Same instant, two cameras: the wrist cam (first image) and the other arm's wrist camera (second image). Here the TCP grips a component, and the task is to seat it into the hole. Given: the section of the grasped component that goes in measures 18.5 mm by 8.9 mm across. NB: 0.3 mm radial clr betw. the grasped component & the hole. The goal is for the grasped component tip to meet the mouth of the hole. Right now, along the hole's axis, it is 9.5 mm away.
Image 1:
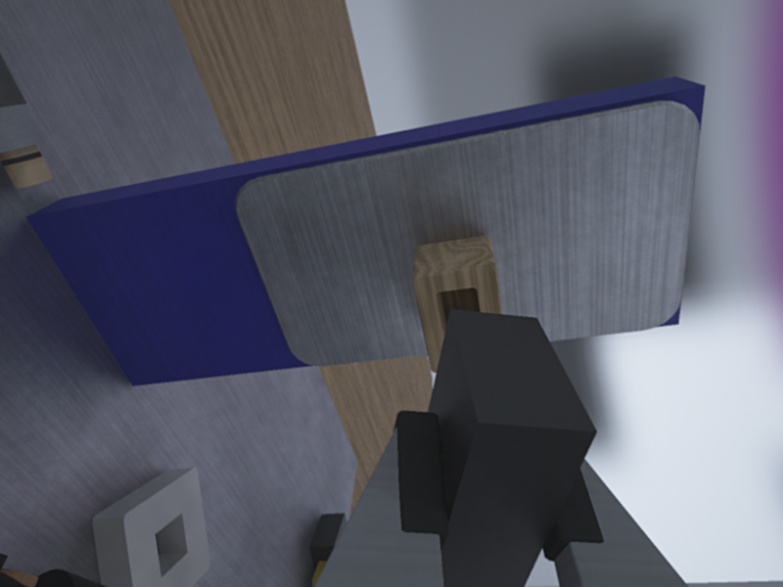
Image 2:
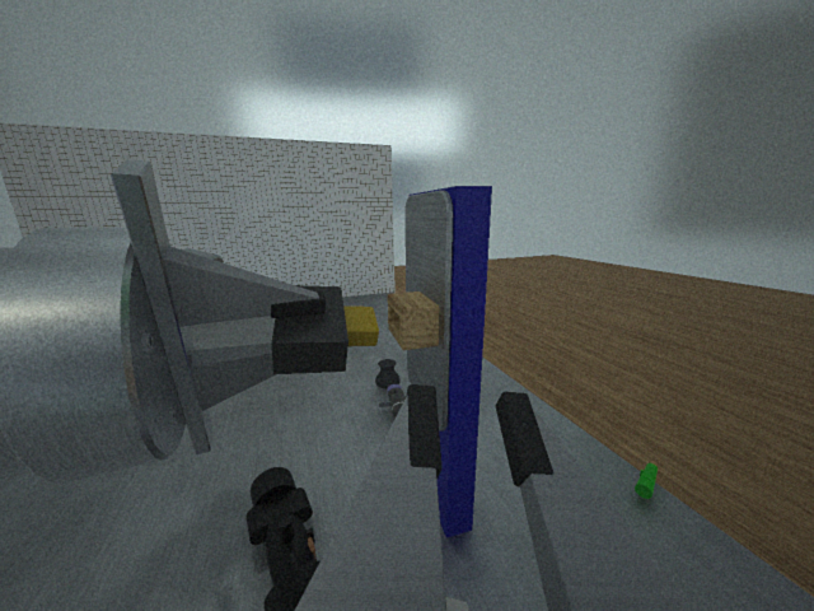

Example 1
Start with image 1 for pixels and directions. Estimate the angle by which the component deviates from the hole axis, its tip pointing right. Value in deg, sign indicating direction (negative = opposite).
-6
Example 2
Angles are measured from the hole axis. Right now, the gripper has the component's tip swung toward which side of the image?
Left
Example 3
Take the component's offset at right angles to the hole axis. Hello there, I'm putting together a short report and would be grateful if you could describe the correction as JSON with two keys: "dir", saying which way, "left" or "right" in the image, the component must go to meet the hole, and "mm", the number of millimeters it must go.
{"dir": "right", "mm": 0.8}
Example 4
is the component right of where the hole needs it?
no
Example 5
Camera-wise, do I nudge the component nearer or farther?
nearer
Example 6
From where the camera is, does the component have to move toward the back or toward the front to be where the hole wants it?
front
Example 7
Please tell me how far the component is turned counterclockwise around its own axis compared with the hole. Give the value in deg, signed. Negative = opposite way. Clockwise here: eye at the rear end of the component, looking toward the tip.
-19
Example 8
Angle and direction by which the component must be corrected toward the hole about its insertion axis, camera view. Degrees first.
19° counterclockwise
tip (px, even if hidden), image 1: [459, 354]
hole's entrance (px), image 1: [461, 324]
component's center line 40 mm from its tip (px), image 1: [499, 520]
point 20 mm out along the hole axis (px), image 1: [465, 381]
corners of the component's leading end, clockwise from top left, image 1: [448, 319], [487, 323], [470, 387], [434, 384]
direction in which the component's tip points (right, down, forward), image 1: [-0.02, -0.50, 0.87]
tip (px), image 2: [374, 325]
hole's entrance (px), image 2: [394, 320]
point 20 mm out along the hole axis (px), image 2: [350, 325]
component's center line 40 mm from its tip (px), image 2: [279, 325]
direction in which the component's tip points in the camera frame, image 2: [0.96, 0.02, 0.29]
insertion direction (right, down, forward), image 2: [0.96, -0.09, 0.26]
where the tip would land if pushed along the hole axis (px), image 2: [395, 323]
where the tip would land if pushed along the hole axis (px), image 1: [458, 329]
